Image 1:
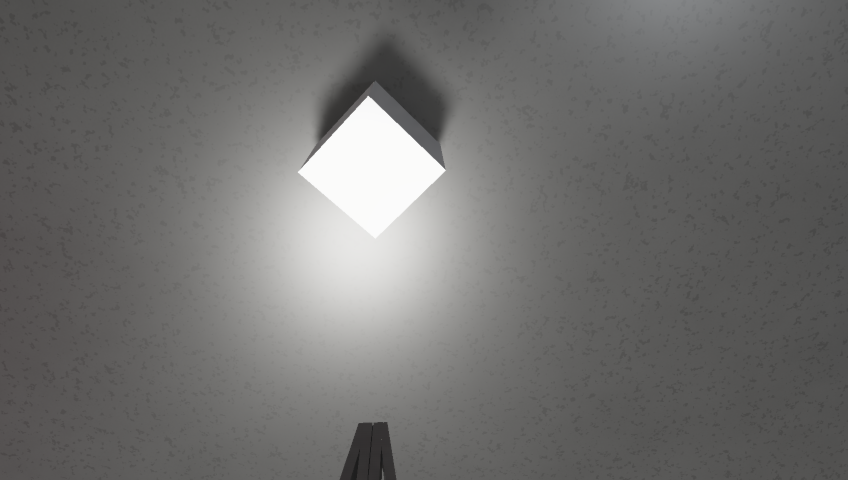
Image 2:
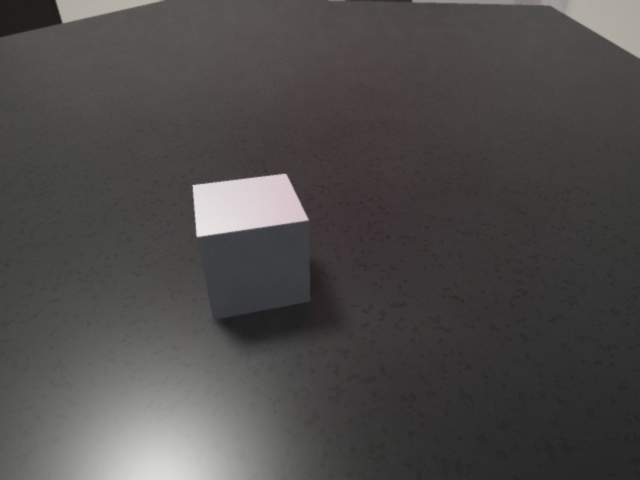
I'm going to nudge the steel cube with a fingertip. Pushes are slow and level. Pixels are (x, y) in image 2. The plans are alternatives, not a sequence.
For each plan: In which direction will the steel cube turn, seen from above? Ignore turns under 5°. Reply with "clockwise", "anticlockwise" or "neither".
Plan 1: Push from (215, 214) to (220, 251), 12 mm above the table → anticlockwise
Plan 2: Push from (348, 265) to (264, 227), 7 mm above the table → anticlockwise
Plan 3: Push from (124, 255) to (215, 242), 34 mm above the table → anticlockwise
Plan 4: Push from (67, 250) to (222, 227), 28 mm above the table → neither
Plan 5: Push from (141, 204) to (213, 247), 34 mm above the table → anticlockwise
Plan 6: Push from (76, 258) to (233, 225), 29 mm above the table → neither
